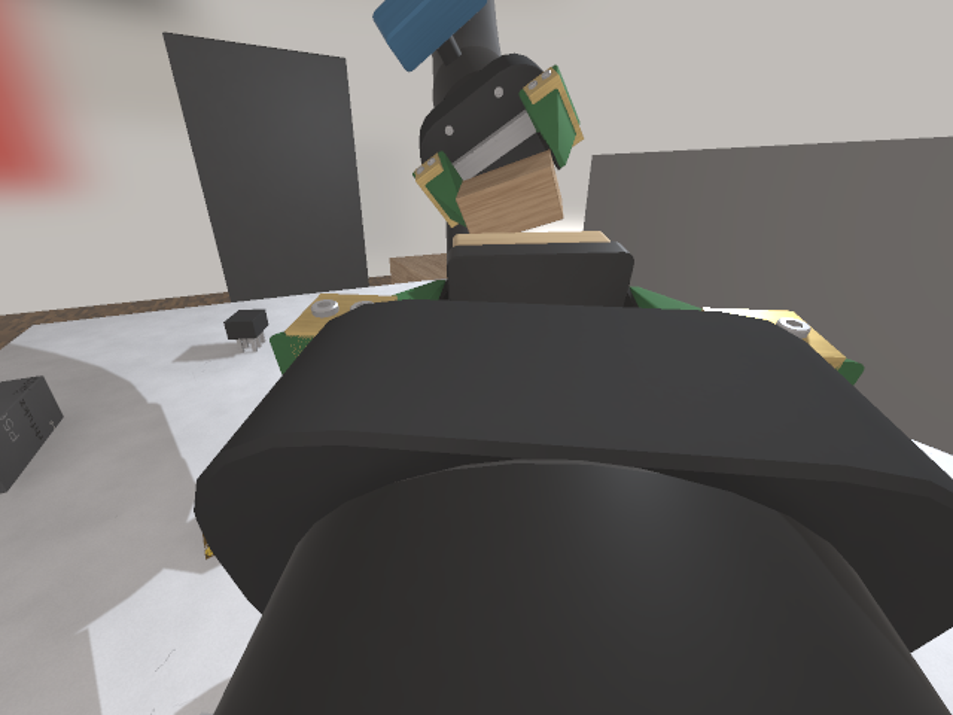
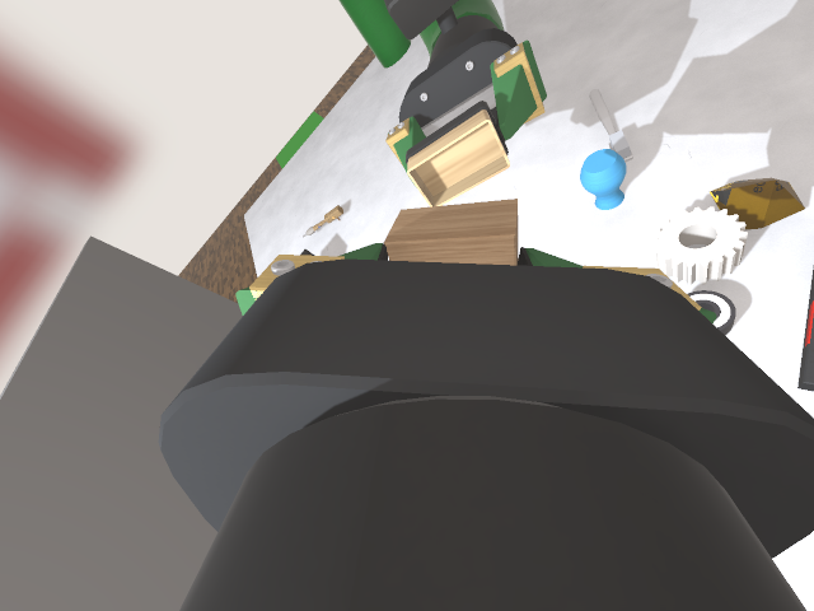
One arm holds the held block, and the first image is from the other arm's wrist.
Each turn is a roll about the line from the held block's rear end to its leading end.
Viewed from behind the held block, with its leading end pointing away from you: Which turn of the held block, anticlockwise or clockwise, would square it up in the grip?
Clockwise
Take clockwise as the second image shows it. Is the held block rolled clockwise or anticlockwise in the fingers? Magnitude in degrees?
Anticlockwise, 12°
